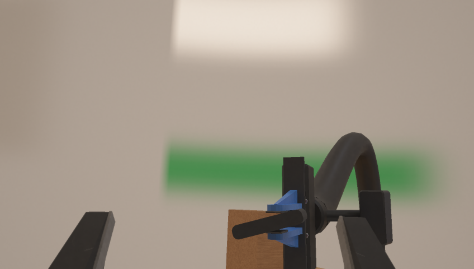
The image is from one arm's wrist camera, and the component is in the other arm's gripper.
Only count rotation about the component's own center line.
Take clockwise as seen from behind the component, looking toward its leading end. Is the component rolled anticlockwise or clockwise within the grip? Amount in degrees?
clockwise, 15 degrees
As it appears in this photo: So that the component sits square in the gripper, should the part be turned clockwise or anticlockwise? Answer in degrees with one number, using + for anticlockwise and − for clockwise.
-15
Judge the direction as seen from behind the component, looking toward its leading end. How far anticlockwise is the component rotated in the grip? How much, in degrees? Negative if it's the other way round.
-15
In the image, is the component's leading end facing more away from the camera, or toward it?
toward
